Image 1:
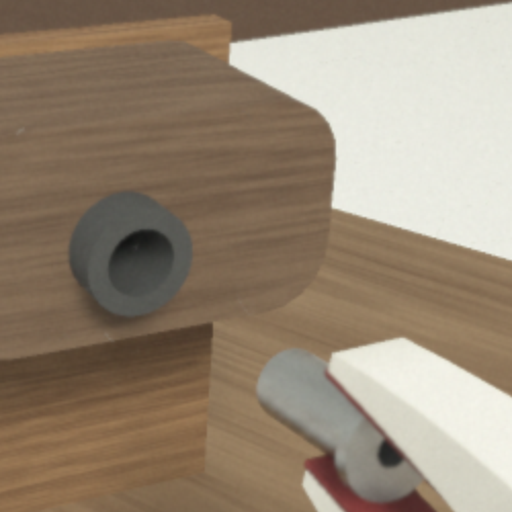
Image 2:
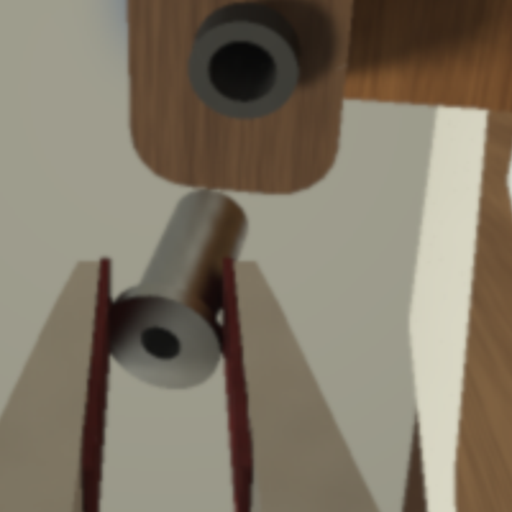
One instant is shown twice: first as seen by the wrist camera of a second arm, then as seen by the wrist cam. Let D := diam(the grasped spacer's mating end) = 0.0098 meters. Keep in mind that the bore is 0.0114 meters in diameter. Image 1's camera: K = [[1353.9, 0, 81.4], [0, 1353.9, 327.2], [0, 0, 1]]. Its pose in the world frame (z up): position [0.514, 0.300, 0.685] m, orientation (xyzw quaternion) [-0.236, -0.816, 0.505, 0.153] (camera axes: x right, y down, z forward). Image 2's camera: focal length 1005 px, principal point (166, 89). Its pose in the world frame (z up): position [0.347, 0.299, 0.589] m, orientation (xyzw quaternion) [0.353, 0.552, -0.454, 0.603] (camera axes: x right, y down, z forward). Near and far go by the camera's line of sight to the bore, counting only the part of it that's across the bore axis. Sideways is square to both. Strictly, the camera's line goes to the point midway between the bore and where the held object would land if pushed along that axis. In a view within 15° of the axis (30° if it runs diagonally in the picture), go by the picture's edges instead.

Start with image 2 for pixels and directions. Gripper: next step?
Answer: Swing the grasped spacer's tail end 7° right, pivoting on its tip. Shift the grasped spacer 1.0 mm to the far side. Then guide it straight in.
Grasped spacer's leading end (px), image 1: (289, 383)
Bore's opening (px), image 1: (141, 263)
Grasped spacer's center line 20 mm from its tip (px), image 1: (379, 441)
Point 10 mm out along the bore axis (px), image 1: (170, 288)
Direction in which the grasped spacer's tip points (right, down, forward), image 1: [-0.40, -0.30, 0.87]
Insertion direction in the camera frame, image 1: [-0.40, -0.41, 0.82]
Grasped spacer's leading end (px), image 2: (210, 221)
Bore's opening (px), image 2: (242, 71)
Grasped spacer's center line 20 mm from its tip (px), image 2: (167, 326)
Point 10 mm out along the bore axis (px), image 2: (236, 101)
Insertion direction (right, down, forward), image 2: [0.16, -0.48, 0.86]
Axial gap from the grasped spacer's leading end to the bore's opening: 42.5 mm
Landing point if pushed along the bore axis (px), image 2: (242, 66)
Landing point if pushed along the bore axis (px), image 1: (147, 262)

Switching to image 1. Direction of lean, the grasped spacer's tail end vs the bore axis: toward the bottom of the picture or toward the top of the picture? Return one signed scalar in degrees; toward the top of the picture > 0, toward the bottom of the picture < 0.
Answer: +5

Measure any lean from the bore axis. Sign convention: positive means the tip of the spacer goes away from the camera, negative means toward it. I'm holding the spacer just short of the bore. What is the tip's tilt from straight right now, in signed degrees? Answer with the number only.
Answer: 5

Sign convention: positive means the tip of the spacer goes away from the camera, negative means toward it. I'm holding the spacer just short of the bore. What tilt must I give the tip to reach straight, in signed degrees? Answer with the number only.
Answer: -5
